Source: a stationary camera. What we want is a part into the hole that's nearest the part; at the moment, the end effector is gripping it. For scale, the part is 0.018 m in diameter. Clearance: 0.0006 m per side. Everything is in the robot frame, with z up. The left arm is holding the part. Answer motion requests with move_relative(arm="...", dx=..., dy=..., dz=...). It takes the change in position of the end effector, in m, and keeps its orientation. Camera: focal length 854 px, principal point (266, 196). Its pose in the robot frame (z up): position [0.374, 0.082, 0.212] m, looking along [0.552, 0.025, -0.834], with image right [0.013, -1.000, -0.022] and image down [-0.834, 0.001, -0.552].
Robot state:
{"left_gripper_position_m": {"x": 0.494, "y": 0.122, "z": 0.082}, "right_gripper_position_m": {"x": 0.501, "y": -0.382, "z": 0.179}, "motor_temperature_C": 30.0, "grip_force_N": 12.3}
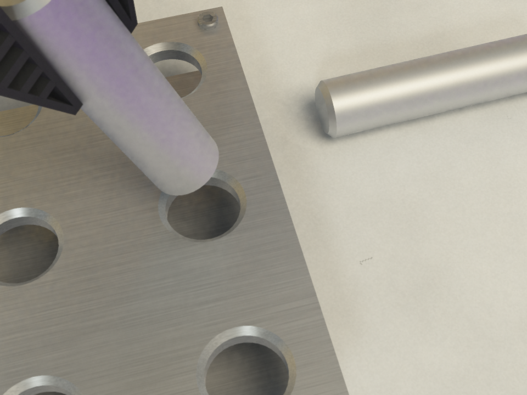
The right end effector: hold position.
move_relative(arm="right", dx=0.000, dy=0.000, dz=0.000)
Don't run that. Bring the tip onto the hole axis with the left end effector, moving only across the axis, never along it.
move_relative(arm="left", dx=-0.004, dy=-0.003, dz=0.000)
